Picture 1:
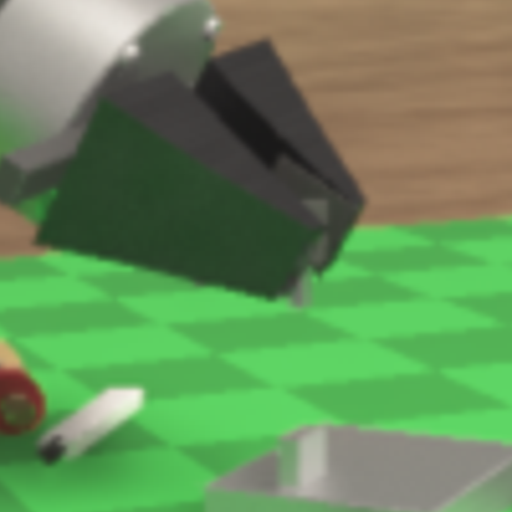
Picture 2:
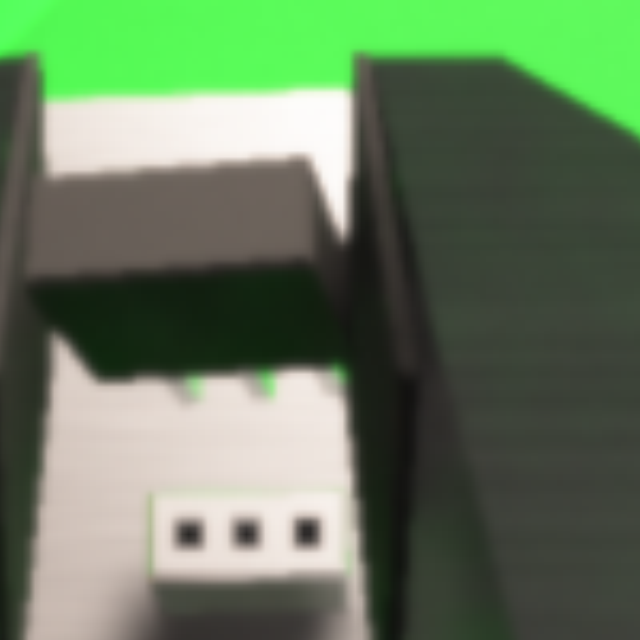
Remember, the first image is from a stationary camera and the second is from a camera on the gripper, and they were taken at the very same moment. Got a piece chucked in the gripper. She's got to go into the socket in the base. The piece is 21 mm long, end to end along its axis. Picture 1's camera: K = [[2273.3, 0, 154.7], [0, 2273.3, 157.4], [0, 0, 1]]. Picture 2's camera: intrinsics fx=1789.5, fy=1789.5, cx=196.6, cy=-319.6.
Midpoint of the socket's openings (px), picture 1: [301, 431]
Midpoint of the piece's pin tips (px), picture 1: [299, 308]
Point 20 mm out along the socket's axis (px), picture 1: [299, 331]
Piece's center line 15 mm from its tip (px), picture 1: [304, 232]
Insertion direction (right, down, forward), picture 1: [0.03, 0.99, 0.13]
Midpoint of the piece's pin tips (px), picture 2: [262, 389]
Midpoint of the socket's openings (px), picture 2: [247, 533]
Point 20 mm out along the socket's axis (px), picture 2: [225, 442]
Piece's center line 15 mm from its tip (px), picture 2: [197, 275]
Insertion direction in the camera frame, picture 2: [0.08, 0.60, 0.79]
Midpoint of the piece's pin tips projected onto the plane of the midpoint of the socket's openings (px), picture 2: [283, 512]
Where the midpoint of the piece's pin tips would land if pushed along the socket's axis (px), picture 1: [301, 434]
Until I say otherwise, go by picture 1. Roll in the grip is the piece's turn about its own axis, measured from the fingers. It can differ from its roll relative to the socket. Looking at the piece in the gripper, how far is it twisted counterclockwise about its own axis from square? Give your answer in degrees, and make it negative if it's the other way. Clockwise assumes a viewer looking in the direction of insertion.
0
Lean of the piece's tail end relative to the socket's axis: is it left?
No
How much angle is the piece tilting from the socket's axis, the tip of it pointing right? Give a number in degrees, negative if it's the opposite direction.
-5
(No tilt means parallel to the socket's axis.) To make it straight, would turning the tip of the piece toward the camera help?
No
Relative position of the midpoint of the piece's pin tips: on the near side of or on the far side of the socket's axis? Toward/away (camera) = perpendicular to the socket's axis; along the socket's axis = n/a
Near side
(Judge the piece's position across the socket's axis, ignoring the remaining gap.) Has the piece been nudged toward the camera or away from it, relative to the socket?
Toward it
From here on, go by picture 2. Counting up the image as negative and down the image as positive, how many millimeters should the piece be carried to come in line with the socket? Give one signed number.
+1.1 mm
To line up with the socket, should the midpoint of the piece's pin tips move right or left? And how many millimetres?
2.1 mm left
